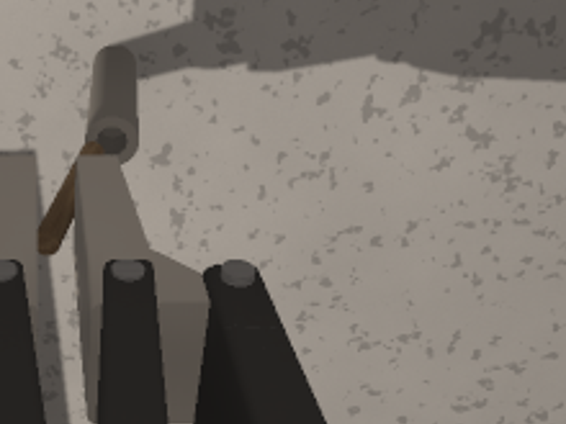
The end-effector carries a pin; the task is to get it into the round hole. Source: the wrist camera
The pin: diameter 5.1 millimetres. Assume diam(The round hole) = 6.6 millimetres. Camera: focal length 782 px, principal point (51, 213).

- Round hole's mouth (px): (111, 141)
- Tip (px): (92, 151)
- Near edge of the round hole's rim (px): (112, 128)
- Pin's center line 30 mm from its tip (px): (59, 217)
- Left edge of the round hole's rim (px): (96, 141)
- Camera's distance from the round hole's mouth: 17.3 cm
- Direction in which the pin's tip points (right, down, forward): [0.26, -0.48, 0.84]
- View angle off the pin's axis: 28°
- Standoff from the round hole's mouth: 0.6 mm
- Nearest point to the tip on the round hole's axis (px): (111, 143)
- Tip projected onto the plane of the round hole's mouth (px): (92, 150)
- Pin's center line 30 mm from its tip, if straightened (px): (87, 220)

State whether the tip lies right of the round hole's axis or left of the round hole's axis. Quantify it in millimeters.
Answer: Left, 4.1 mm

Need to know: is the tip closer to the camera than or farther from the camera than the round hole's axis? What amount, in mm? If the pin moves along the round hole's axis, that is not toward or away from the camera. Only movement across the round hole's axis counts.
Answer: Farther, 2.4 mm

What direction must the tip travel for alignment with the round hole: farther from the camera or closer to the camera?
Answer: Closer
